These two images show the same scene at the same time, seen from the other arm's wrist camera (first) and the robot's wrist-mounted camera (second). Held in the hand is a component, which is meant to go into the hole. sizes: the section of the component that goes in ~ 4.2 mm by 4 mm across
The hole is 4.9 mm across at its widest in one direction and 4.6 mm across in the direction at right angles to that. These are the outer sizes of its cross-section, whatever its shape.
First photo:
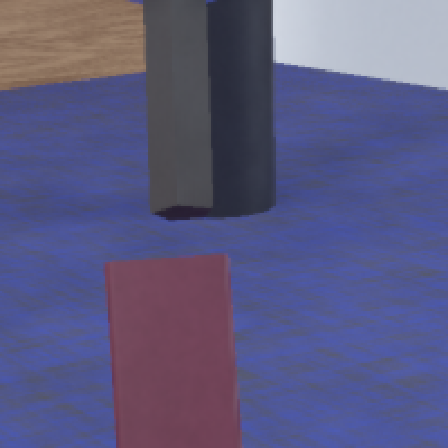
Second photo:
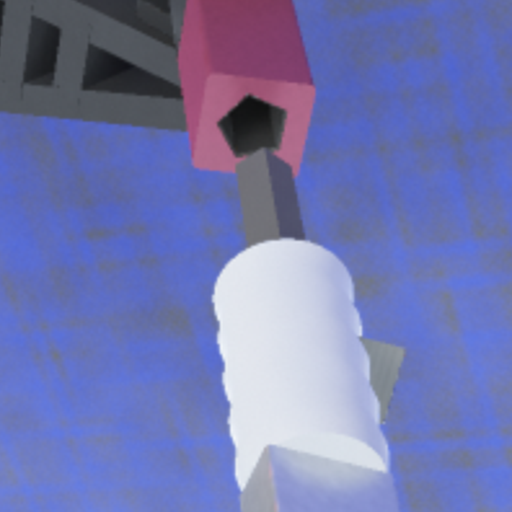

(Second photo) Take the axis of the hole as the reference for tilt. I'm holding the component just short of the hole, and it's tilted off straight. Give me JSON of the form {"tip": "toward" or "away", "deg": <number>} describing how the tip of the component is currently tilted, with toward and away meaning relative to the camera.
{"tip": "toward", "deg": 2}

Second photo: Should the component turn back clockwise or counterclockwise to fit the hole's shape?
counterclockwise

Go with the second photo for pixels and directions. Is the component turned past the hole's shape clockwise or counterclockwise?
clockwise

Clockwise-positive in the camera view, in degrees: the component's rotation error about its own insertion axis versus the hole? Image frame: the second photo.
11°

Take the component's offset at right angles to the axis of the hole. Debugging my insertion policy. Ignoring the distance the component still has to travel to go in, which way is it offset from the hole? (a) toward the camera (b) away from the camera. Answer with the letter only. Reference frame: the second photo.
b

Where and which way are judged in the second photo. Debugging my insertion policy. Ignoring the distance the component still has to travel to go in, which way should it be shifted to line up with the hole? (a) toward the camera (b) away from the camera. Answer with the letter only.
a

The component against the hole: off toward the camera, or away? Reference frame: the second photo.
away
